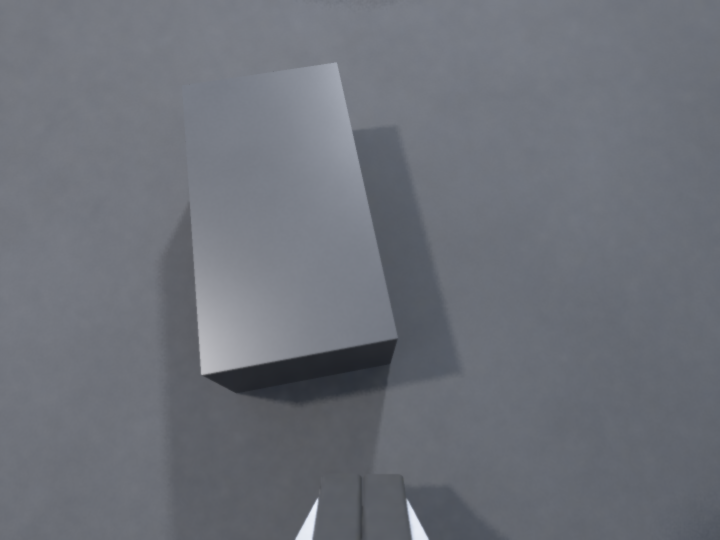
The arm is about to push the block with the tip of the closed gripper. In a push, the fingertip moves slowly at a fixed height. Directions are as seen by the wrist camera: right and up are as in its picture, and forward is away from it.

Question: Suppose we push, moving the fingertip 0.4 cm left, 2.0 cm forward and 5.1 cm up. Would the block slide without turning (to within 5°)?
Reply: No

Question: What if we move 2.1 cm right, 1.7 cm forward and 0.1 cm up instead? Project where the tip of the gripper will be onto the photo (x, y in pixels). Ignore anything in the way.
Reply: [439, 461]

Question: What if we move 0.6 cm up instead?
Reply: [362, 465]

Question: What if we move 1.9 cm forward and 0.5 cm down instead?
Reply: [362, 476]

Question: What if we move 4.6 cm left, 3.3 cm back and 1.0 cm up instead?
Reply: [100, 522]
